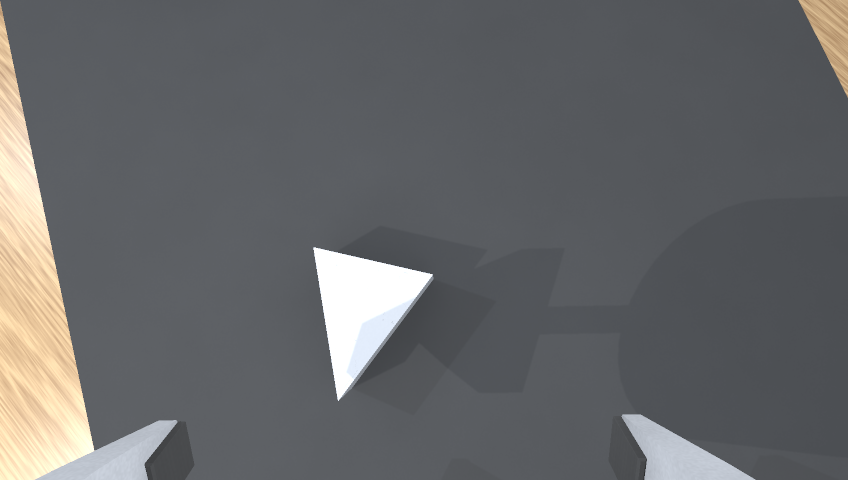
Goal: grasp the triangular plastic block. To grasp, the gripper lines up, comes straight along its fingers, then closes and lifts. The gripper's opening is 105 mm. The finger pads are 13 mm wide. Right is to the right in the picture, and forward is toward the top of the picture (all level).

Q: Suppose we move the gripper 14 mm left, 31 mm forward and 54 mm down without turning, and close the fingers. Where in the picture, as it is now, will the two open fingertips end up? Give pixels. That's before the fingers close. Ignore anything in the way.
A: (236, 315) and (514, 311)

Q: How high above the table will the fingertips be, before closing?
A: 19 mm

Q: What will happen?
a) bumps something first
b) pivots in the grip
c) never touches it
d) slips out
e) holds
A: e

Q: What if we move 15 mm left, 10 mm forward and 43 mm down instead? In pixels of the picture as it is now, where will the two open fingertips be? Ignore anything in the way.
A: (215, 376) and (518, 372)

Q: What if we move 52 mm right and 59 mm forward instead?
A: (398, 213) and (796, 204)

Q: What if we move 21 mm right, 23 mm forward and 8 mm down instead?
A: (285, 347) and (671, 341)

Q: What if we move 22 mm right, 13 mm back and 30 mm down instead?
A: (309, 459) and (649, 455)
